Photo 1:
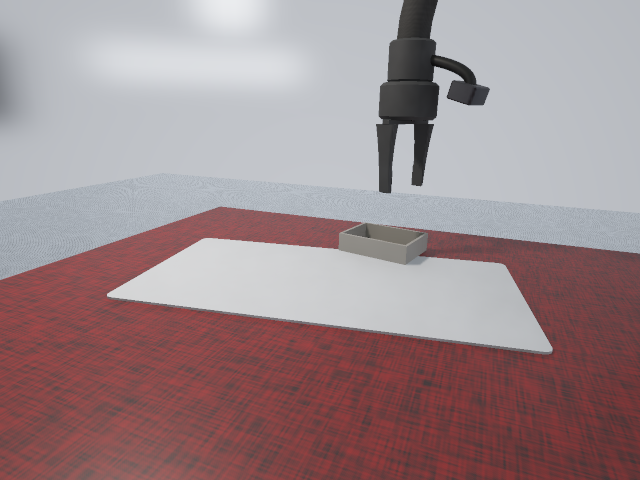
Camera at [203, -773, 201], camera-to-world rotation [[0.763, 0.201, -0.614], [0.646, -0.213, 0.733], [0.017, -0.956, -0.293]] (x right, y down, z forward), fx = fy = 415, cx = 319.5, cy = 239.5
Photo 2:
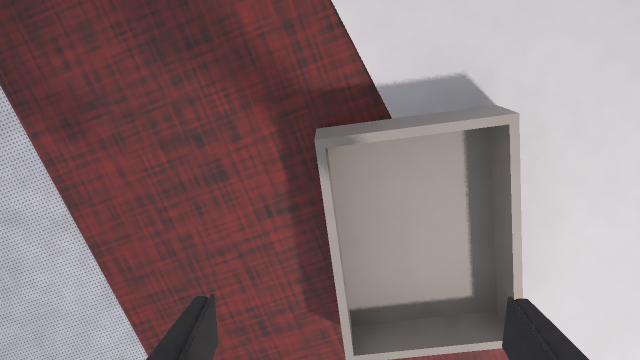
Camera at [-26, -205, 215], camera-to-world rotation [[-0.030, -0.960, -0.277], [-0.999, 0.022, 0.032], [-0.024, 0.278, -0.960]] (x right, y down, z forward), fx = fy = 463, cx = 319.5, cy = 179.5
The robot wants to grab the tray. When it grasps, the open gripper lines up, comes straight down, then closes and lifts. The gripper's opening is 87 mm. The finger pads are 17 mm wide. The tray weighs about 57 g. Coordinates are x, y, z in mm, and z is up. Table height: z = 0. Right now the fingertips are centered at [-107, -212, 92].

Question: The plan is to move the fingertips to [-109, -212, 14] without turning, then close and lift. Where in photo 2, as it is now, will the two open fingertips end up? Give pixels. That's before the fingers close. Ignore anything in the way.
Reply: [258, 229] and [444, 230]

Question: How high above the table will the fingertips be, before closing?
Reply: 14 mm

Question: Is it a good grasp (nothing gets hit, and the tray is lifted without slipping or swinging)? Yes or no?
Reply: Yes

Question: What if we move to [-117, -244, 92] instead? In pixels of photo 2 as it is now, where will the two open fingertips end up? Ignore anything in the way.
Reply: [323, 347] and [609, 350]

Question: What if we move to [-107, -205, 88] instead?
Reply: [198, 312] and [478, 315]

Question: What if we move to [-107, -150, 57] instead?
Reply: [78, 268] and [305, 270]
